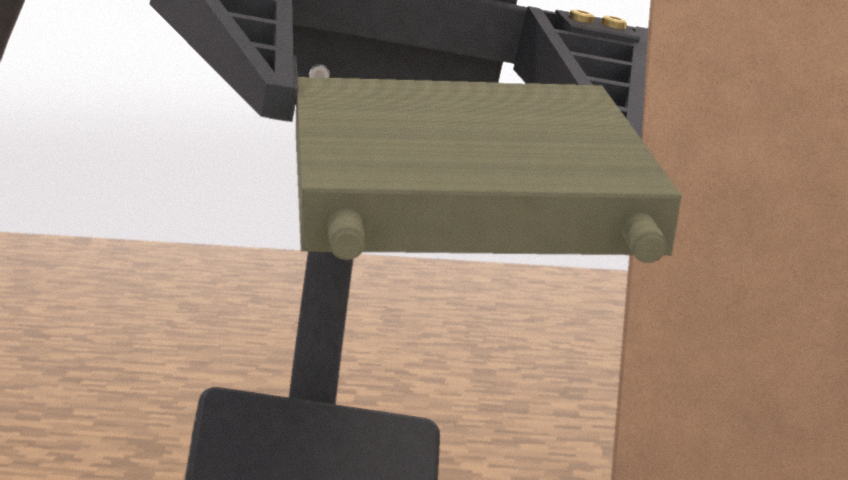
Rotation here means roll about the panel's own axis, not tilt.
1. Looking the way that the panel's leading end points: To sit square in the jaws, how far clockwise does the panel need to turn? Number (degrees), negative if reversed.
-8
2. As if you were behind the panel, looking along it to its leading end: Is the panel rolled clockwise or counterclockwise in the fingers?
clockwise
